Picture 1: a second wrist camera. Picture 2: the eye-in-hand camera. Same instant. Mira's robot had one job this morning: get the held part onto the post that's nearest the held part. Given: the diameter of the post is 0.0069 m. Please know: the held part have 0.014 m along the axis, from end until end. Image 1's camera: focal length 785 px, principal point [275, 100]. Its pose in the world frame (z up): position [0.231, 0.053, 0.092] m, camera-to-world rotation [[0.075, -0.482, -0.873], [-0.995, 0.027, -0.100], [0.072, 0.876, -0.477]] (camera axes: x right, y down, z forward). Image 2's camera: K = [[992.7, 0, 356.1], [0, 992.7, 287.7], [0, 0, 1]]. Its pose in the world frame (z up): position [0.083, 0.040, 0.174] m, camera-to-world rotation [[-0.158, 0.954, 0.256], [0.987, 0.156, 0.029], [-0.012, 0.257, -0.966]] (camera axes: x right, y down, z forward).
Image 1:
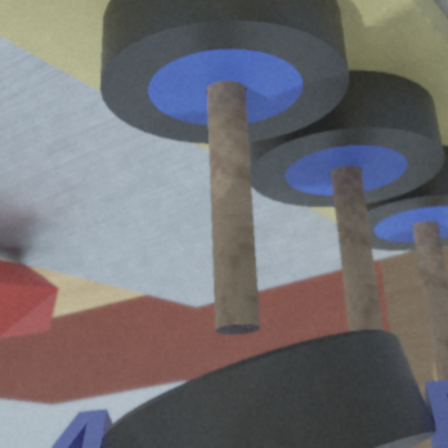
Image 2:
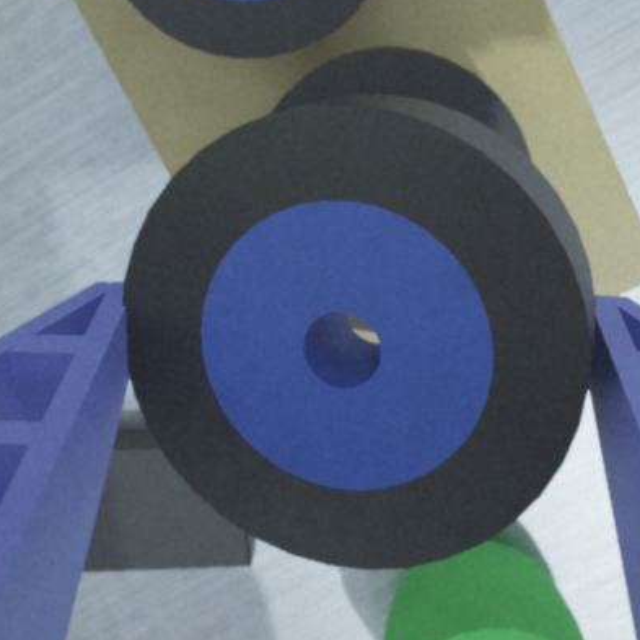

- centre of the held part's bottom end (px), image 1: [253, 388]
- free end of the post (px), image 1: [237, 329]
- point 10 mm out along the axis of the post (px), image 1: [241, 398]
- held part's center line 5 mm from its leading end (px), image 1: [264, 423]
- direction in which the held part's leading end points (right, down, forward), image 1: [-0.32, -0.82, 0.47]
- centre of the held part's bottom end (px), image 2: [378, 309]
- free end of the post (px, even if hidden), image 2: [398, 259]
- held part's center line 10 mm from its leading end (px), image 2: [353, 337]
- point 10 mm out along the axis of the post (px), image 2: [400, 281]
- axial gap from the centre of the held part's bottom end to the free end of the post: 9 mm
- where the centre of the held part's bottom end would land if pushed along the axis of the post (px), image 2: [377, 286]
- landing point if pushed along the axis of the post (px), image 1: [250, 323]

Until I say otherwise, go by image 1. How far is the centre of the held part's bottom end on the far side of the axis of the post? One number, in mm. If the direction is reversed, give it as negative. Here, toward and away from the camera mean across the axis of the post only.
-3

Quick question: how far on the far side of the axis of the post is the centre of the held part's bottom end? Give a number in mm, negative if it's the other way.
-3

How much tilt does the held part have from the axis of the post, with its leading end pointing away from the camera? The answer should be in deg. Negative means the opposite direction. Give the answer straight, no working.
1

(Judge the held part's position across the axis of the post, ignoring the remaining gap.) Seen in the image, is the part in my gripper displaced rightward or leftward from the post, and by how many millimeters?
Rightward, 2 mm
